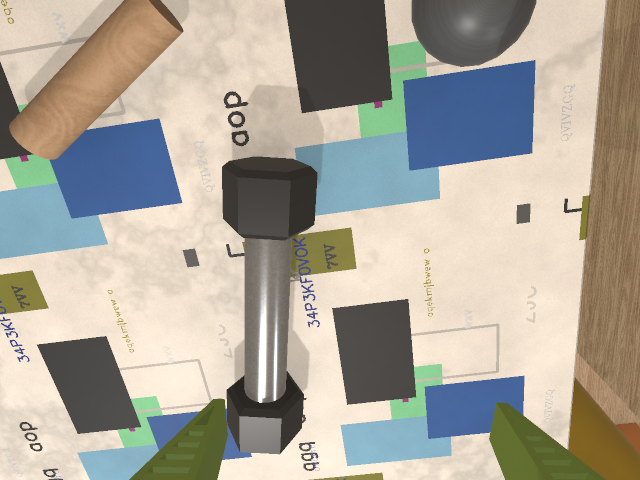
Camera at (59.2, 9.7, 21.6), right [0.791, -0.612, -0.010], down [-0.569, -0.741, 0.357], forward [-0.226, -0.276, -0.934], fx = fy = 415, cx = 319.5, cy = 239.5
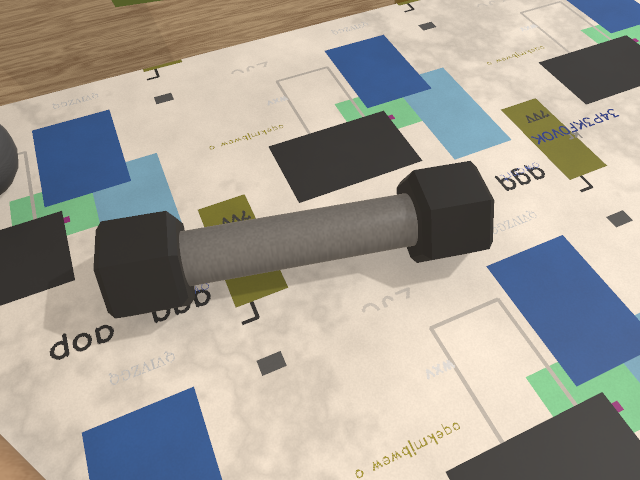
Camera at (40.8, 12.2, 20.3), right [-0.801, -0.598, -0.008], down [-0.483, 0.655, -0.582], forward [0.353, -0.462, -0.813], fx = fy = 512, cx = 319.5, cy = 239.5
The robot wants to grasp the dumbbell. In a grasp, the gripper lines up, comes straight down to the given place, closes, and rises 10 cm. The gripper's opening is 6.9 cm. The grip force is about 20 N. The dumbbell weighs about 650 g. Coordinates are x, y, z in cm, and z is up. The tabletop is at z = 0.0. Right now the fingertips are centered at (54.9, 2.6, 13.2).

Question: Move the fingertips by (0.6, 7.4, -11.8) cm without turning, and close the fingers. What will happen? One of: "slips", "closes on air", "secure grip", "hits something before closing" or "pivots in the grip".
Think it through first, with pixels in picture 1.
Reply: Open fingertips: (185, 126) and (331, 127)
Their height above the table: 1.5 cm
Way in: clear.
Between the pads: nothing. They close 0.9 cm to the side of it.
Answer: closes on air

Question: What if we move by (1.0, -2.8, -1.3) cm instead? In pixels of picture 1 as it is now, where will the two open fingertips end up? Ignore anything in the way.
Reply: (321, 425) and (550, 428)
